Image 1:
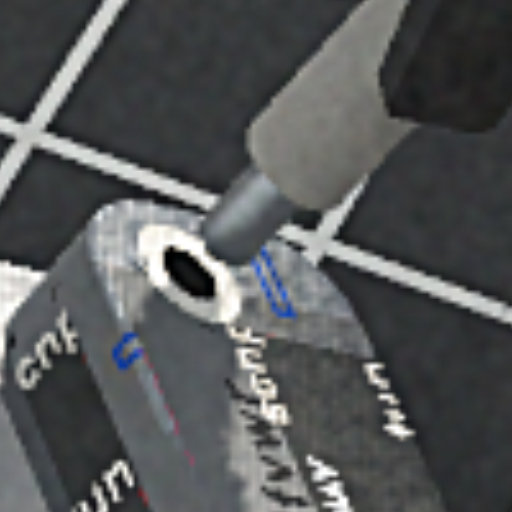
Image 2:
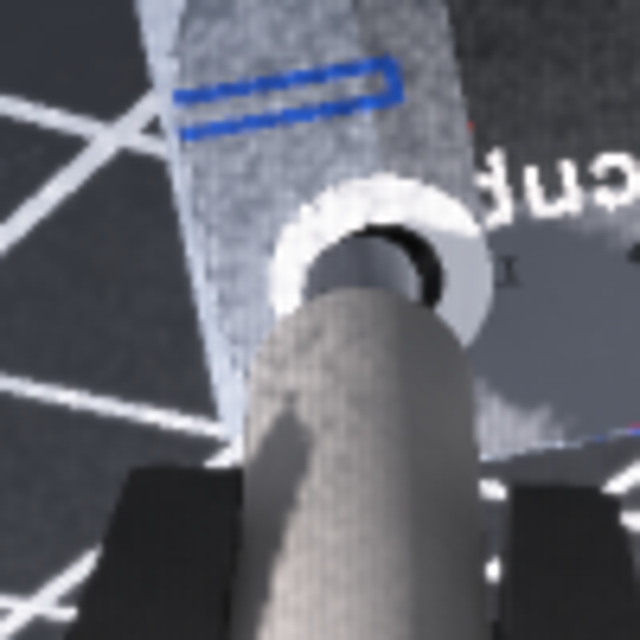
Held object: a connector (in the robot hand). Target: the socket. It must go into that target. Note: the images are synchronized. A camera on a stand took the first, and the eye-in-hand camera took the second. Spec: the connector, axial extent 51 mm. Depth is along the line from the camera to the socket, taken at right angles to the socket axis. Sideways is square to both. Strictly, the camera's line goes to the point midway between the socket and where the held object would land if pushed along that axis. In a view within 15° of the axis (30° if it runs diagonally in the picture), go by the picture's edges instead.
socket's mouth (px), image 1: (189, 273)
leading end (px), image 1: (218, 248)
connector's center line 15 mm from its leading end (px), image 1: (324, 133)
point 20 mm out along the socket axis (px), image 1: (328, 114)
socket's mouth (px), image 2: (382, 280)
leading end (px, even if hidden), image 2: (360, 282)
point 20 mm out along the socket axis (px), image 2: (366, 491)
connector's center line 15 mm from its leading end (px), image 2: (360, 439)
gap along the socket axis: 2.9 mm
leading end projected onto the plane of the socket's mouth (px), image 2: (363, 256)
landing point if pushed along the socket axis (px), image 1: (198, 270)

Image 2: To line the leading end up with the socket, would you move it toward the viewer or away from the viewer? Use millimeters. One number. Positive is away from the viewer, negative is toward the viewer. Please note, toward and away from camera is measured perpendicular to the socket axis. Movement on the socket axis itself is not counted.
1.2

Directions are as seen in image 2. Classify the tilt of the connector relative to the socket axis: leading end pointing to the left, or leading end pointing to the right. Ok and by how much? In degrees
2° left
